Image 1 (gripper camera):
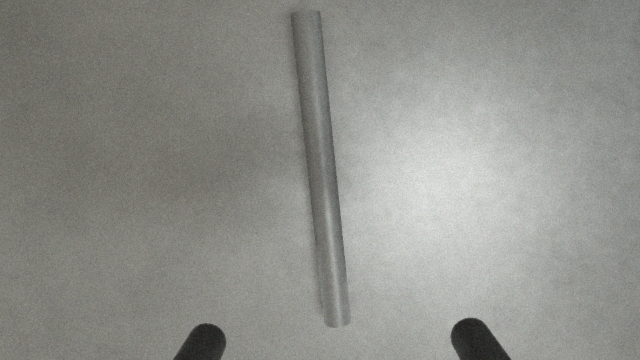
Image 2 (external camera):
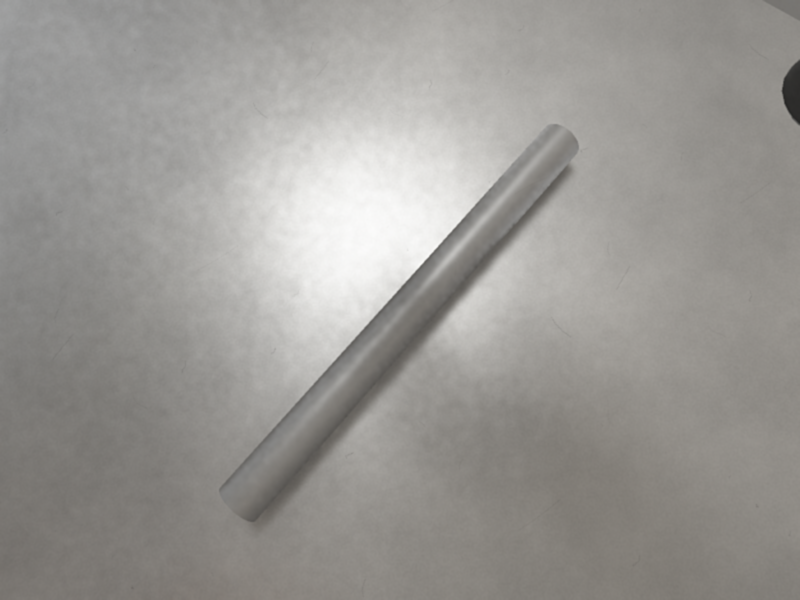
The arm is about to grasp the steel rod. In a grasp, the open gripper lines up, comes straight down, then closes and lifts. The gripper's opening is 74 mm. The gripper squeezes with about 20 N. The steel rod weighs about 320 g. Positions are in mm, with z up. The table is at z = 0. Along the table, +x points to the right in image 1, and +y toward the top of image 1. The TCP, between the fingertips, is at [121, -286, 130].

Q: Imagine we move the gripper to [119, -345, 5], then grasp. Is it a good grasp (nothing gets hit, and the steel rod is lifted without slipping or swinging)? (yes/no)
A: no

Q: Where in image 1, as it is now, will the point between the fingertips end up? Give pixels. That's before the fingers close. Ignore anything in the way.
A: [330, 327]

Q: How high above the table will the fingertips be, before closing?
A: 5 mm

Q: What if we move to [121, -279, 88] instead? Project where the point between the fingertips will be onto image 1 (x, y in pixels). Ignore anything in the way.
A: [336, 273]

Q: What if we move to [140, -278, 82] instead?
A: [379, 265]

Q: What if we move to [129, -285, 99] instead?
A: [356, 297]

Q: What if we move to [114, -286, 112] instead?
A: [317, 311]
